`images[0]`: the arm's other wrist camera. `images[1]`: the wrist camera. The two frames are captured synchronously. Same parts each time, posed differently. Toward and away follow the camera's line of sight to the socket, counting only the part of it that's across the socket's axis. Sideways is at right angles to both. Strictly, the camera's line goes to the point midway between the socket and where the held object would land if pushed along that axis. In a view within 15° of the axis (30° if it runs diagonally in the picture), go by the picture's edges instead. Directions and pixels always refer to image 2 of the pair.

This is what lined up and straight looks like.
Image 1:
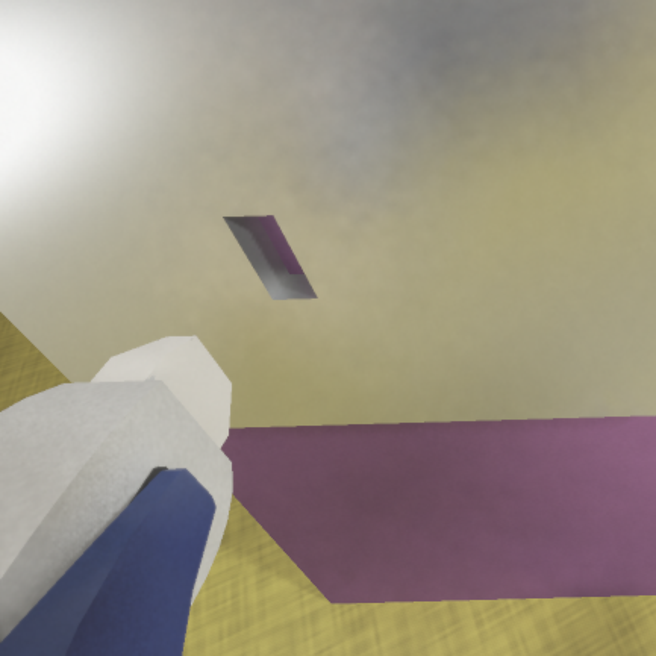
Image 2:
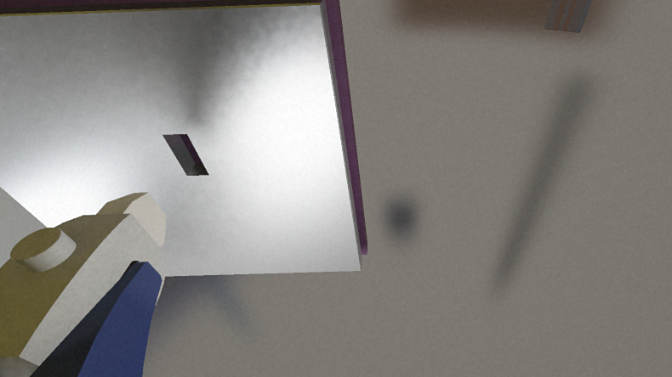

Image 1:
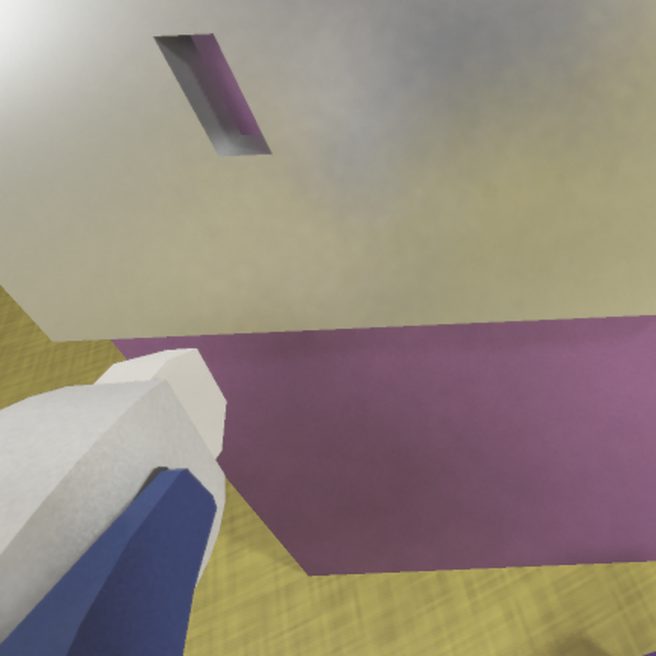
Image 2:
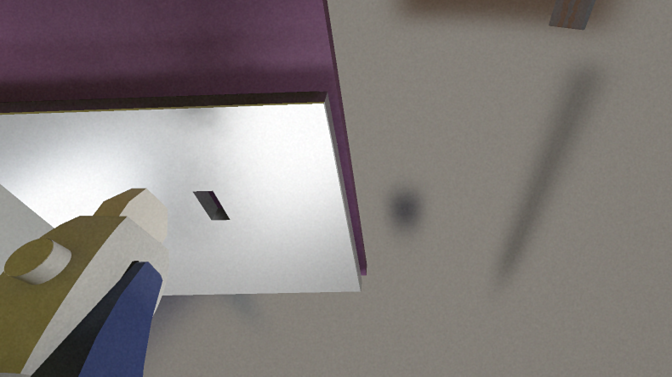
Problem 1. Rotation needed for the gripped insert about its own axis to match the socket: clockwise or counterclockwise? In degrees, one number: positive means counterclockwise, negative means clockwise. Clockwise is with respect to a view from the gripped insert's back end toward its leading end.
0.4
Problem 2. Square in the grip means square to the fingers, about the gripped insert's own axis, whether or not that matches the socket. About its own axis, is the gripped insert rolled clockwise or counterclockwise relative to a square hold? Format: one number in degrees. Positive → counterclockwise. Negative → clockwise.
0.3
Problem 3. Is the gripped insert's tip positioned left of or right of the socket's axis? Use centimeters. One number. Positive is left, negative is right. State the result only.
1.64
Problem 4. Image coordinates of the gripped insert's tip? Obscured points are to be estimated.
[150, 198]
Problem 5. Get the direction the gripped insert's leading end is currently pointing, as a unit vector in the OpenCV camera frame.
[0.05, -0.75, 0.66]

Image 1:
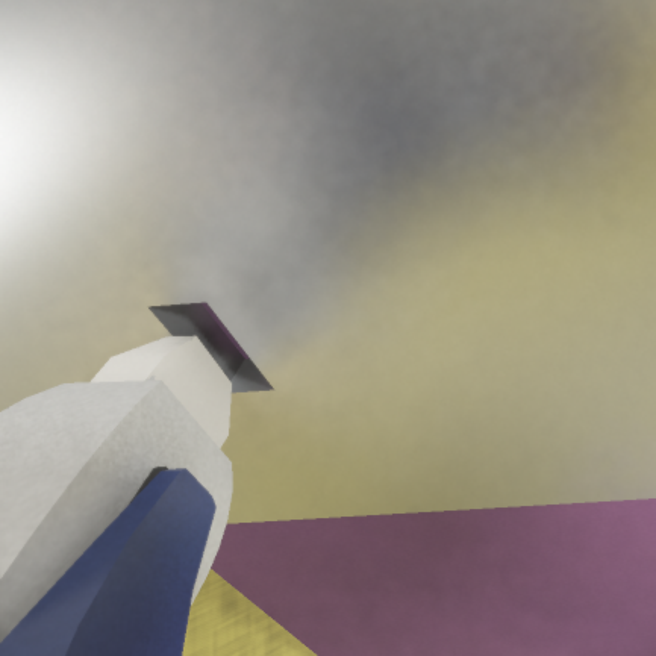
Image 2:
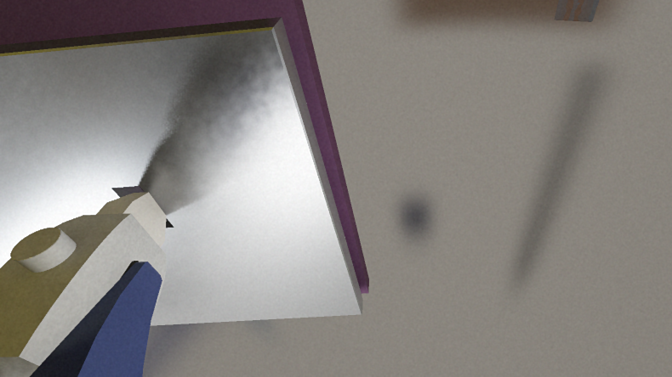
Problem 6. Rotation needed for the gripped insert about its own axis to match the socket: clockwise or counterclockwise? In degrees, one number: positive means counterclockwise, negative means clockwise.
3.3
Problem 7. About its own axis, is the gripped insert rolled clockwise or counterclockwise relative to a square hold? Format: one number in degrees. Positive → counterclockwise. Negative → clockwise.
0.0
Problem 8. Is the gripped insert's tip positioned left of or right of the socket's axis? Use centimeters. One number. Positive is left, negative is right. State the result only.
-0.07
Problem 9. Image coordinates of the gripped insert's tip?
[150, 204]
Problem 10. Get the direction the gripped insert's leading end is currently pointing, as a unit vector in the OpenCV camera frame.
[-0.01, -0.65, 0.76]

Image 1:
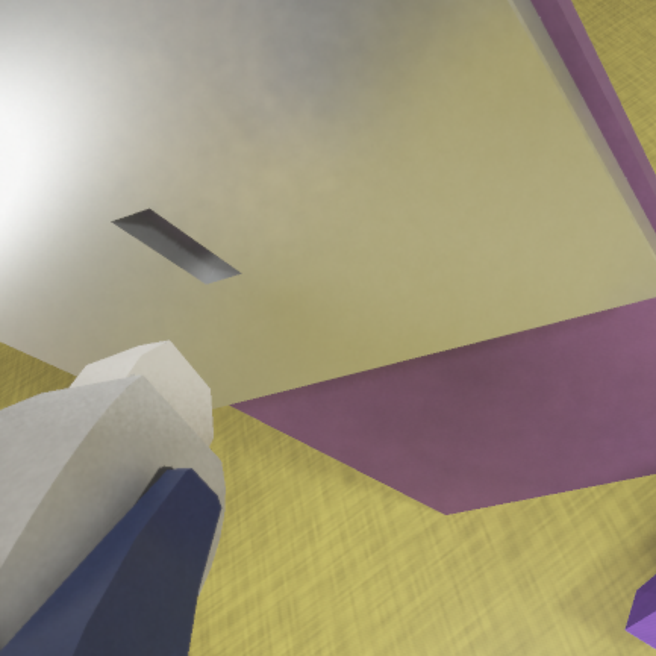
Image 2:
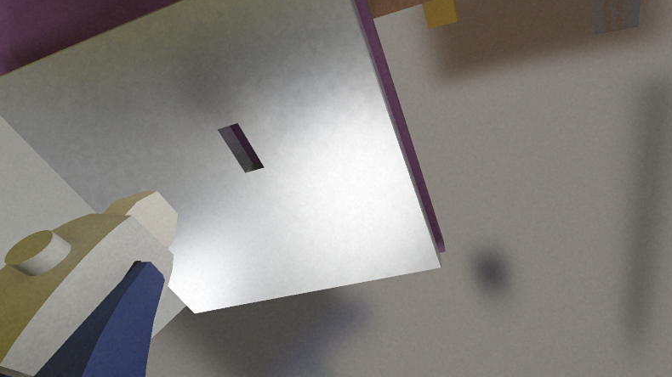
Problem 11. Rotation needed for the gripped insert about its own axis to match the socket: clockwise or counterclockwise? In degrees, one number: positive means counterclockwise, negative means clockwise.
13.2
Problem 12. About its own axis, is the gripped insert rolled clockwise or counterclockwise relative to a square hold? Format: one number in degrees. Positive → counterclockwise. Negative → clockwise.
4.5
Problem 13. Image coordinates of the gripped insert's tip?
[161, 202]
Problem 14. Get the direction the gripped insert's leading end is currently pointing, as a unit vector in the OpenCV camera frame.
[0.13, -0.69, 0.72]

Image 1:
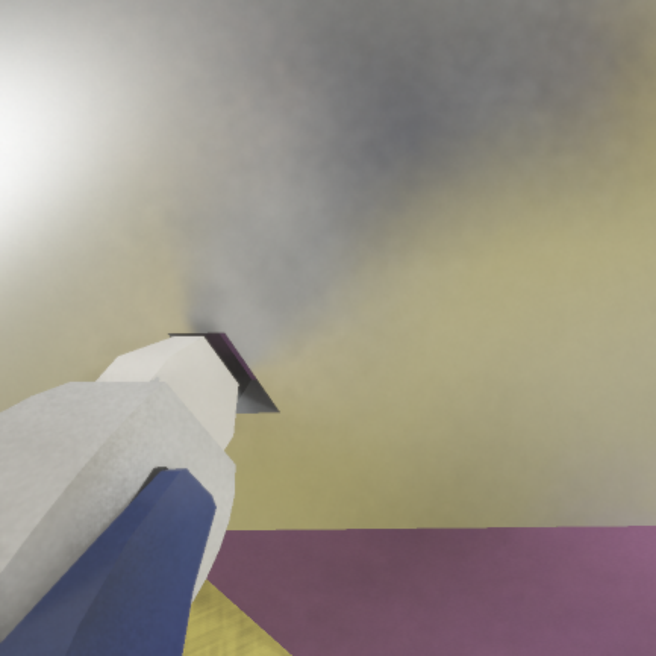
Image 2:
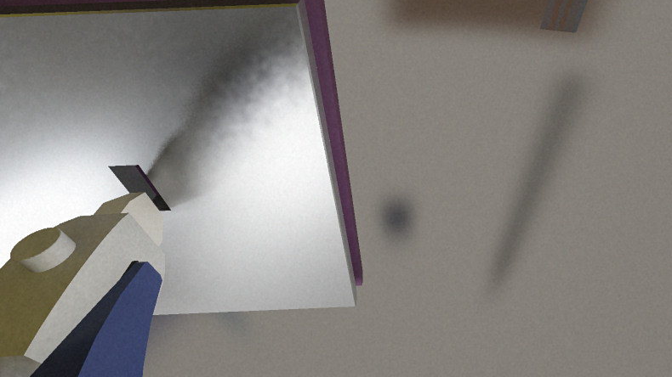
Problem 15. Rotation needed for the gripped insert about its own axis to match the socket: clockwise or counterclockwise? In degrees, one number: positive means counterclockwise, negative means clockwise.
-0.2
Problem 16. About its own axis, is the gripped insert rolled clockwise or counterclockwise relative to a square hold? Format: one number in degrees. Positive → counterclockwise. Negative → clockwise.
0.0
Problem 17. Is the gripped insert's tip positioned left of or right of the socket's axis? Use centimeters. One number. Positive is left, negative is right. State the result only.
-0.33
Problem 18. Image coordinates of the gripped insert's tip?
[147, 204]
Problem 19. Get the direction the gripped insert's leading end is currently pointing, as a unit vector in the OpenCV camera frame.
[-0.05, -0.65, 0.76]

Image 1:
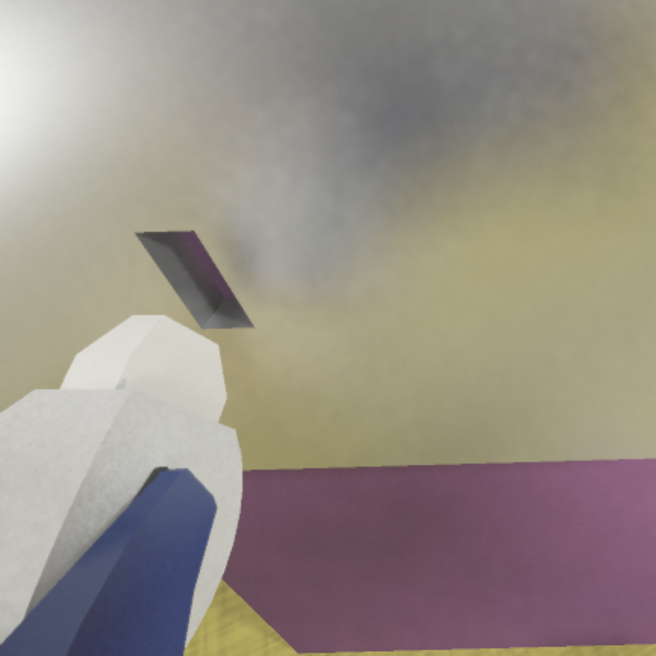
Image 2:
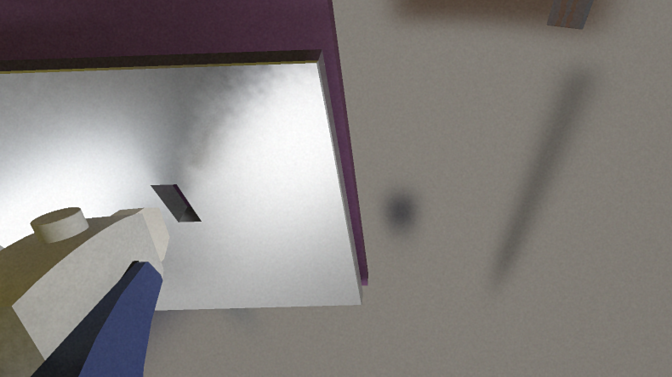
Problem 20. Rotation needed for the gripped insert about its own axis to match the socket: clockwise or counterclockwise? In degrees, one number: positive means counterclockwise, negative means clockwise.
-1.8
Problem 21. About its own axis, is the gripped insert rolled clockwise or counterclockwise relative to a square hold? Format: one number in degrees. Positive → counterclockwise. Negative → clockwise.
2.2
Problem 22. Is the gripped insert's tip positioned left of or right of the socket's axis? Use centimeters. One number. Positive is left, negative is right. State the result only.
0.18
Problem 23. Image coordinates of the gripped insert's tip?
[157, 223]
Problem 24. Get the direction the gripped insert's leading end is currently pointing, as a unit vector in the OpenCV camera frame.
[-0.04, -0.34, 0.94]
